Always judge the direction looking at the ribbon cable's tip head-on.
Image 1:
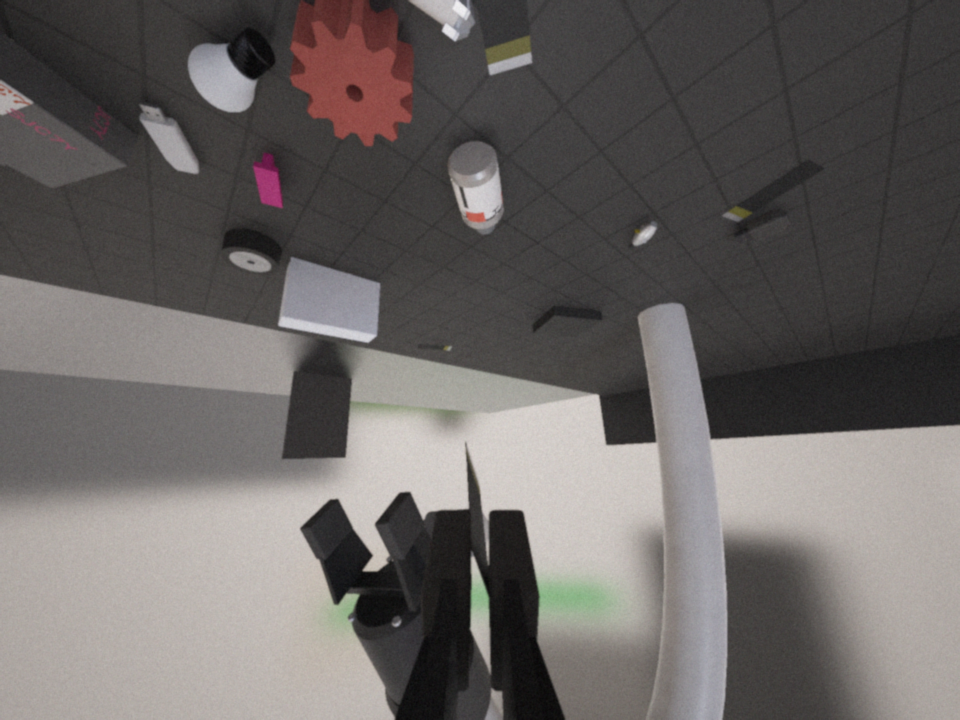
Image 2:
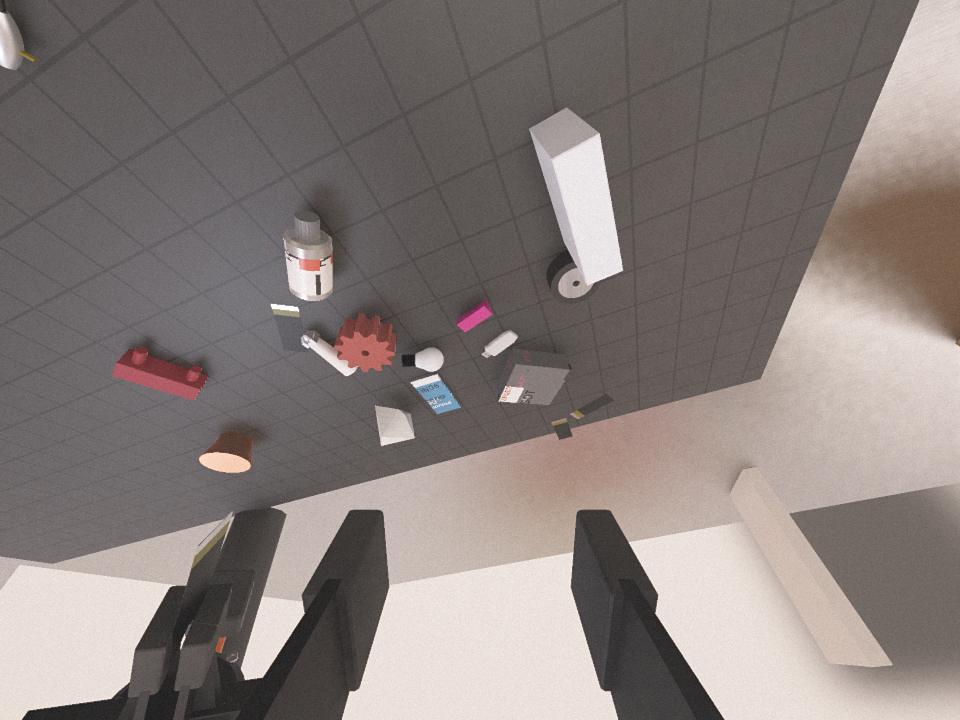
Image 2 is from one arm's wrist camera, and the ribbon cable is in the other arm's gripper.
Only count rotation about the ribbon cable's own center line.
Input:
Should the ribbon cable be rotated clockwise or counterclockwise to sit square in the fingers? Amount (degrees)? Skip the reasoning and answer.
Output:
16° counterclockwise

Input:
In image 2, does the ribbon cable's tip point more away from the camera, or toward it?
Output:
toward
